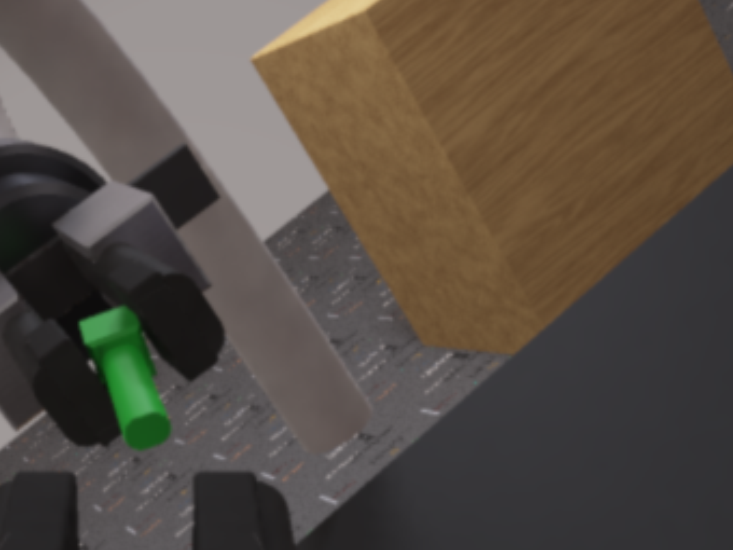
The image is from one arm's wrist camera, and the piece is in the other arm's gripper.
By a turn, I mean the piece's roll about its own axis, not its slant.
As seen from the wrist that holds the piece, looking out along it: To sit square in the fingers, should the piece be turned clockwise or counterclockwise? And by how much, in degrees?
clockwise, 15 degrees
